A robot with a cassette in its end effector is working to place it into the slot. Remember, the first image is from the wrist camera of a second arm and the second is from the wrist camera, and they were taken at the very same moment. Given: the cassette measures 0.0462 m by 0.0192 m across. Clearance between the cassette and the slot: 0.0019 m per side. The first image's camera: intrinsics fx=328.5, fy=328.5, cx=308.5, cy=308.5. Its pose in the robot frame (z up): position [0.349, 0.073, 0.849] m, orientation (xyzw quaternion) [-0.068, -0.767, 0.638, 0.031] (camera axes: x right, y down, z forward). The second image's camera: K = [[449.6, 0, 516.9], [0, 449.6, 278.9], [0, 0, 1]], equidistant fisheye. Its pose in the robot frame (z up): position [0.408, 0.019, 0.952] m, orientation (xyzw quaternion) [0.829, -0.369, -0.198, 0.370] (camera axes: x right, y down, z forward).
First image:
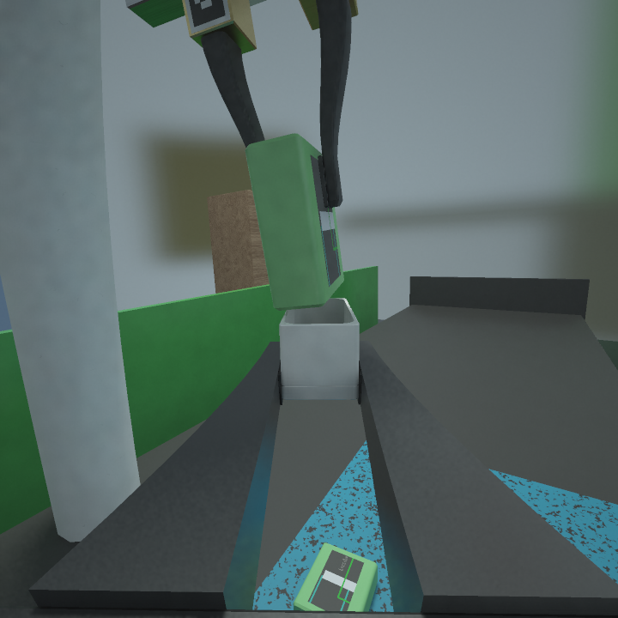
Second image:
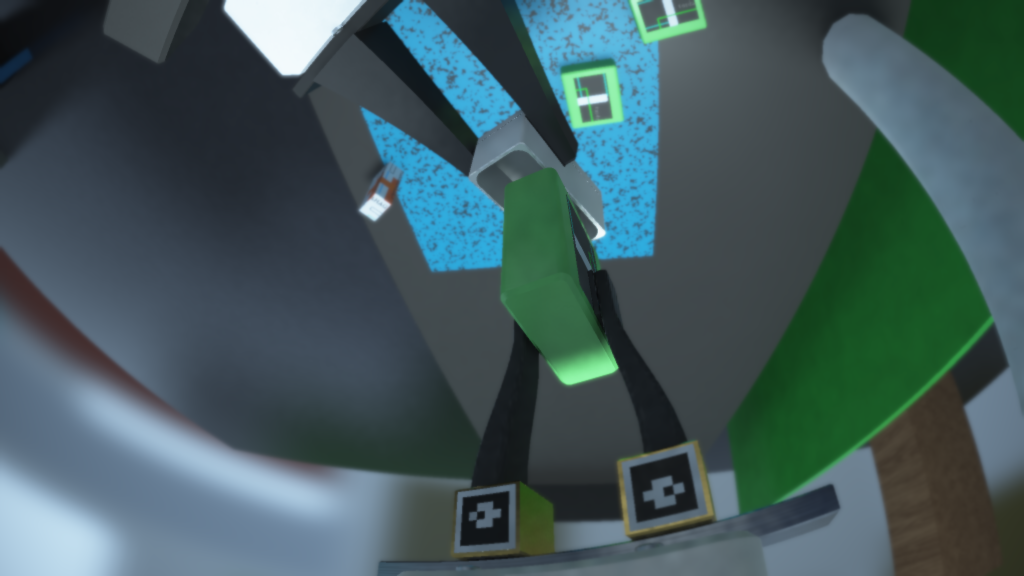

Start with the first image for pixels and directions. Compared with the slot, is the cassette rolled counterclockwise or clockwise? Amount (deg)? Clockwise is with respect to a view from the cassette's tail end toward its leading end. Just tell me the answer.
clockwise, 13°

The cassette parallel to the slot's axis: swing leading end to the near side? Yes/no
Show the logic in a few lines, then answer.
Leading end at (313, 295)
50 mm back along its center line: (293, 164)
If it were straight, that would be at (311, 163)
The difference has a component of 1.6 px to the near side
At about 0.67 px/mm, that's 1.6 / 0.67 = 2.4 mm
Its tail end leans asin(2.4 / 50) = 3° that way, so its leading end points to the far side
Answer: yes

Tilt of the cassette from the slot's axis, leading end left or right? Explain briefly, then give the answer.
Leading end at (313, 295)
50 mm back along its center line: (293, 164)
If it were straight, that would be at (311, 163)
The difference has a component of 17.8 px left
At about 2.67 px/mm, that's 17.8 / 2.67 = 6.7 mm
Its tail end leans asin(6.7 / 50) = 8° that way, so its leading end points right
Answer: right

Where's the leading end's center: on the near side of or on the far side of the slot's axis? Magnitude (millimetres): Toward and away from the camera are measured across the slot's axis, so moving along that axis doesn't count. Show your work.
The first image: leading end at (313, 295), slot at (318, 308)
The second image: leading end at (554, 223), slot at (540, 206)
Let g be the gap along the axis, d the offset away from the first image's camera, and s the offset to the right in the first image
s ≈ -1.9 mm
In the first image it looks 5.7 mm out along the axis: 0.98 g + 0.19 d = 5.7
In the second image it looks 5.5 mm across the axis (right is positive): 0.65 d - 0.76 s = 5.5
Solving: g = 4.6 mm, d = 6.2 mm
Answer: far side, 6.2 mm

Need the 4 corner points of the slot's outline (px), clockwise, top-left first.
(294, 299), (343, 298), (355, 323), (282, 324)

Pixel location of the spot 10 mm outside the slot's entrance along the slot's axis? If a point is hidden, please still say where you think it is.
(318, 283)

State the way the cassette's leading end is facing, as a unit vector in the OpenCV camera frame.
[0.15, 0.96, 0.23]

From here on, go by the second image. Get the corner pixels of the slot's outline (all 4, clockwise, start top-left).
(471, 178), (521, 145), (602, 234), (555, 256)

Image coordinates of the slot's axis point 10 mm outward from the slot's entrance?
(539, 225)

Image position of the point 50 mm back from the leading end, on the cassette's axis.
(565, 328)

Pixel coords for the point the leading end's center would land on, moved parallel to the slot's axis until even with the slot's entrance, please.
(554, 214)

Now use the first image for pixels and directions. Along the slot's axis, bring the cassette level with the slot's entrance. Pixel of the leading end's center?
(314, 306)

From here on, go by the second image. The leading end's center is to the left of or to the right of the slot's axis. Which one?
right
